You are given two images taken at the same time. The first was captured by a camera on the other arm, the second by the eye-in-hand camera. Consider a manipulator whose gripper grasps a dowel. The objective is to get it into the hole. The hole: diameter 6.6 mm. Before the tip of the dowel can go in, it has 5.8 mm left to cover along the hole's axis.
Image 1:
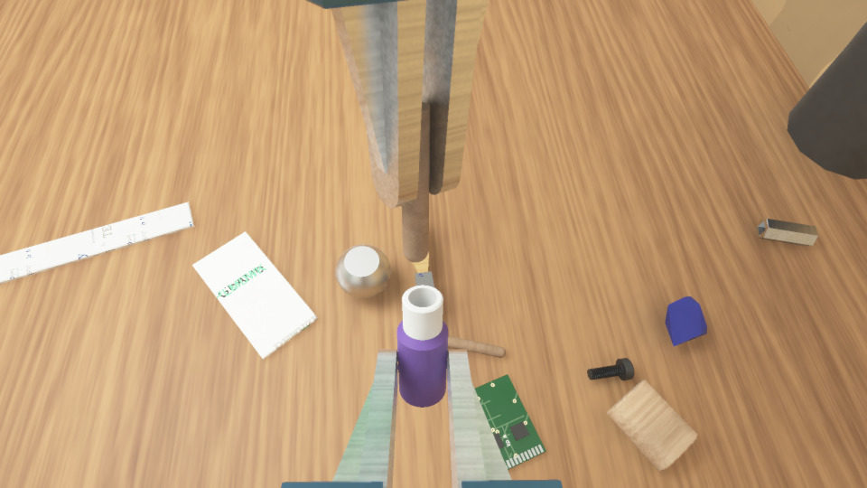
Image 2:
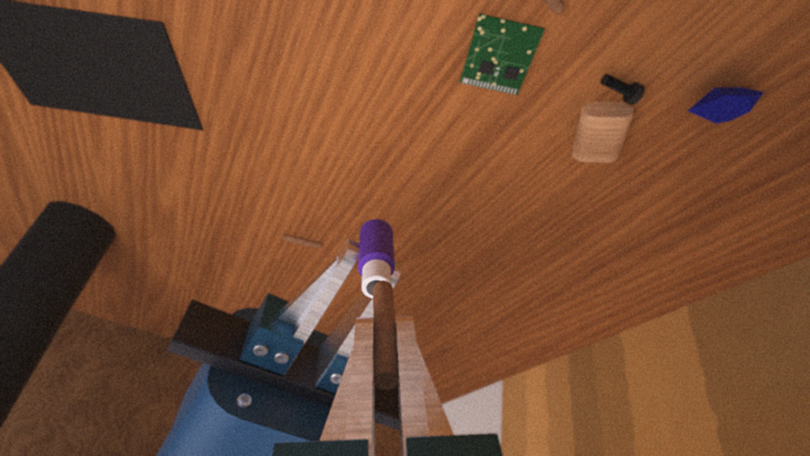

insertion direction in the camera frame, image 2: [-0.05, -0.54, 0.84]
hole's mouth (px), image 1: (422, 297)
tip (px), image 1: (415, 259)
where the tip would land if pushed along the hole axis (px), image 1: (415, 279)
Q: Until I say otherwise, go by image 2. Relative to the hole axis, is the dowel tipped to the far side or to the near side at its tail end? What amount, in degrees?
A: near side, 1 deg
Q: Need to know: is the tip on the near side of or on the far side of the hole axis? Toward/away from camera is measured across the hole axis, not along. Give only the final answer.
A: near side
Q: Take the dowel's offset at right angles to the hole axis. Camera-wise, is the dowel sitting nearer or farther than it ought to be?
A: nearer
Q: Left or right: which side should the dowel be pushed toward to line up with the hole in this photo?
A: left
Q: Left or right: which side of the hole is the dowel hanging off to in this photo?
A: right
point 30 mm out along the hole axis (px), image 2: (376, 362)
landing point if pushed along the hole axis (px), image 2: (382, 272)
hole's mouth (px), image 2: (376, 288)
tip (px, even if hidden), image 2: (382, 284)
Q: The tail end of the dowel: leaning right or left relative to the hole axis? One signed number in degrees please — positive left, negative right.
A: -1
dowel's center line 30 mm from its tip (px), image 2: (385, 361)
